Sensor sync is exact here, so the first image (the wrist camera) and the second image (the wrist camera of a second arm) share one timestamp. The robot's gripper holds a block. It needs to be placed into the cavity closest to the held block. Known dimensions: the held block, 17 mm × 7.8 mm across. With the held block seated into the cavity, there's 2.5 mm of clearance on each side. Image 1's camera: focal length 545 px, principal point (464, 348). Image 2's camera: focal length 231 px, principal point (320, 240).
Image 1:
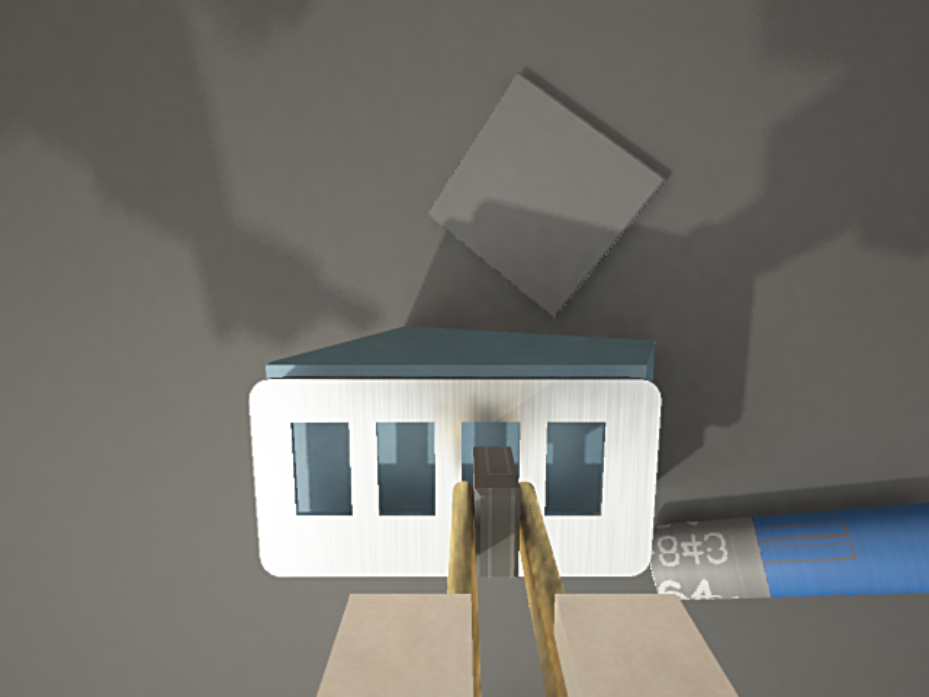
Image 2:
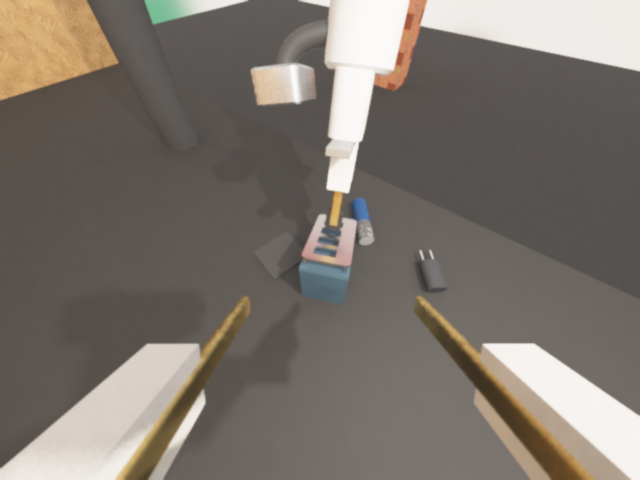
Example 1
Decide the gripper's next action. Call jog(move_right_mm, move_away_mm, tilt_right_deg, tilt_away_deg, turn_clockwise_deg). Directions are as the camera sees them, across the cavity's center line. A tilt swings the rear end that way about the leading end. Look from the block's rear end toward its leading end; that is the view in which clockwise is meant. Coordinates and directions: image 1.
jog(0.1, -1.0, 0, 0, 0)
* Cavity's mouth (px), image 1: (490, 469)
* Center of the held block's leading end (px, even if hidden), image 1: (491, 482)
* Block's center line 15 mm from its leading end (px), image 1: (495, 517)
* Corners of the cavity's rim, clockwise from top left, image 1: (461, 422), (520, 422), (518, 516), (461, 516)
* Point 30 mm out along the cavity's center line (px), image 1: (499, 541)
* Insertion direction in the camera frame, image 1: [0.00, -0.18, 0.98]
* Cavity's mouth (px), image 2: (331, 231)
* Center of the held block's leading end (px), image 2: (332, 228)
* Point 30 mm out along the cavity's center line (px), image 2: (334, 207)
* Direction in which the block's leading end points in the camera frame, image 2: [-0.10, 0.82, 0.56]
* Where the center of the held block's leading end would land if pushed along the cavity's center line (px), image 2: (332, 232)
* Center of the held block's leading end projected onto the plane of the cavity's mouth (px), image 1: (490, 474)
